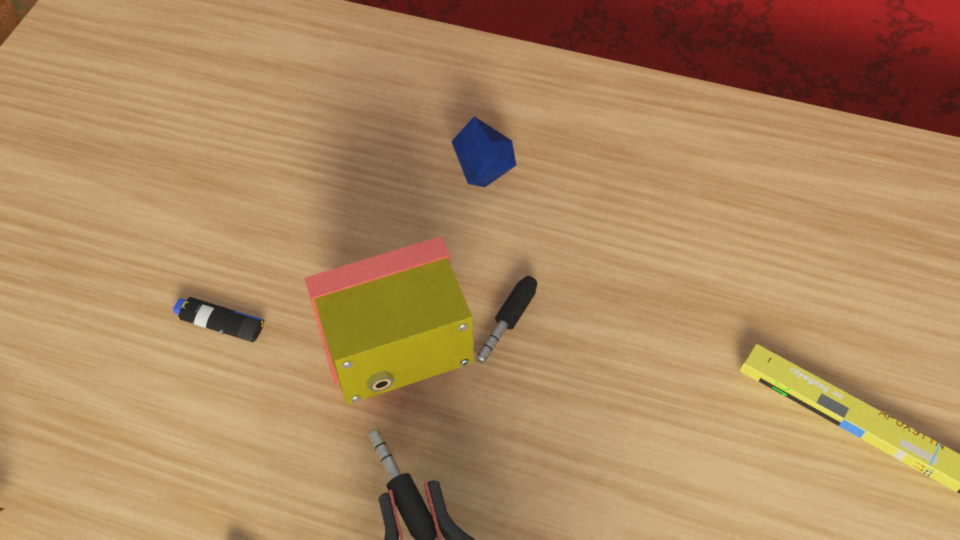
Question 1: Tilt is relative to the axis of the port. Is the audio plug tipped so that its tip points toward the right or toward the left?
Its tip points toward the left.
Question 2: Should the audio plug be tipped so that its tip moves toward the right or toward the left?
Its tip should move toward the right.
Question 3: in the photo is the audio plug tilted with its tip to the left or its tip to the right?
left
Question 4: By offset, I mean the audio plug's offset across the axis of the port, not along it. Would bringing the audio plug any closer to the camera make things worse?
No
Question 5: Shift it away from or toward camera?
Toward
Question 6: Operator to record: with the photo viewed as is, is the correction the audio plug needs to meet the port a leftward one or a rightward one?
Rightward
